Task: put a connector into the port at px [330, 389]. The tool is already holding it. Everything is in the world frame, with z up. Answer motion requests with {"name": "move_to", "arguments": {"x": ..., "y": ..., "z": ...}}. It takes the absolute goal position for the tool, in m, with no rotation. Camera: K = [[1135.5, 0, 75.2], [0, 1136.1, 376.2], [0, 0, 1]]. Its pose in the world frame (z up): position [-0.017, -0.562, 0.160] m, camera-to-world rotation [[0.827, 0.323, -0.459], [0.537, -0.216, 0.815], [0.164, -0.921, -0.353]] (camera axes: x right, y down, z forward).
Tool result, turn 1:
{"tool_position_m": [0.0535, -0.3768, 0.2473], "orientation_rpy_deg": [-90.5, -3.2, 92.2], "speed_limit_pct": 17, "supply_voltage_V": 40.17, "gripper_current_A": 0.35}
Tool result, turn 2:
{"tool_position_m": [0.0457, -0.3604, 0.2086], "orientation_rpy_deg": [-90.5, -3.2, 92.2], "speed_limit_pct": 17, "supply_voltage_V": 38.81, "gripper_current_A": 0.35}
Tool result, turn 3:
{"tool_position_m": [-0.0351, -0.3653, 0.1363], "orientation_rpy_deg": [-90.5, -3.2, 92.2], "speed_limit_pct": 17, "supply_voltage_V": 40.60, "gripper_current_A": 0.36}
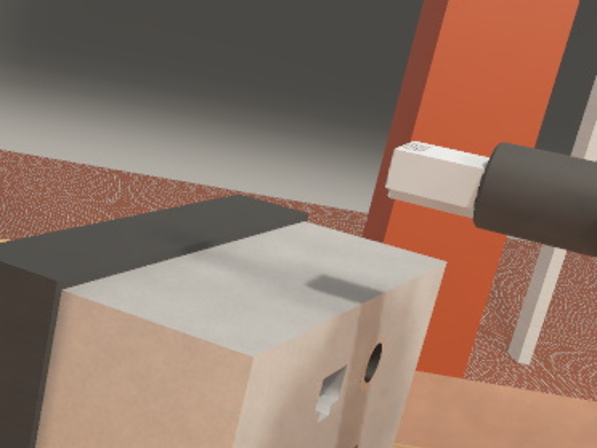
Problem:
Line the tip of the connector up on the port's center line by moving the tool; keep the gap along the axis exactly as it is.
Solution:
{"name": "move_to", "arguments": {"x": -0.0351, "y": -0.3687, "z": 0.0949}}
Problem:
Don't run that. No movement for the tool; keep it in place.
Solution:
{"name": "move_to", "arguments": {"x": -0.0351, "y": -0.3653, "z": 0.1363}}
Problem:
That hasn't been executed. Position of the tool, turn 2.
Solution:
[0.0457, -0.3604, 0.2086]
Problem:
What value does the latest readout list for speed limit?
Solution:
17%
